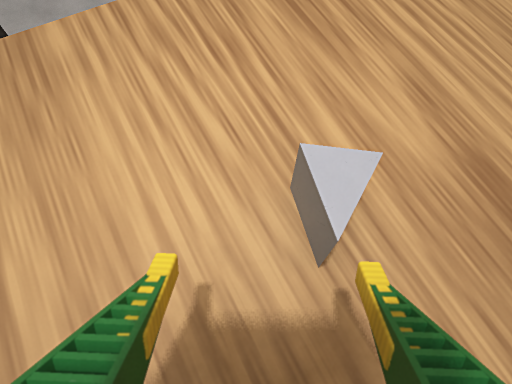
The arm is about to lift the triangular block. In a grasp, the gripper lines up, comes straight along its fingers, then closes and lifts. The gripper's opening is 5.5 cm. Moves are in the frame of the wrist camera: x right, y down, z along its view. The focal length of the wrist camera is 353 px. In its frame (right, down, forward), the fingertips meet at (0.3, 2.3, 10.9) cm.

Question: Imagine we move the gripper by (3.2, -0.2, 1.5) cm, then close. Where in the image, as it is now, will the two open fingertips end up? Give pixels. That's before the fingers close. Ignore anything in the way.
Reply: (277, 248) and (434, 255)

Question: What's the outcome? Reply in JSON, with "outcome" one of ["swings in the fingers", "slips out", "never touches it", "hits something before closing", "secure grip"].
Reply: {"outcome": "never touches it"}

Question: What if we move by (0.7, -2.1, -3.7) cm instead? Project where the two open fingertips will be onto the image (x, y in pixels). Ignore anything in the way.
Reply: (174, 199) and (444, 210)

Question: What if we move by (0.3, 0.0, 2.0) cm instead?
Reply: (198, 253) and (348, 259)
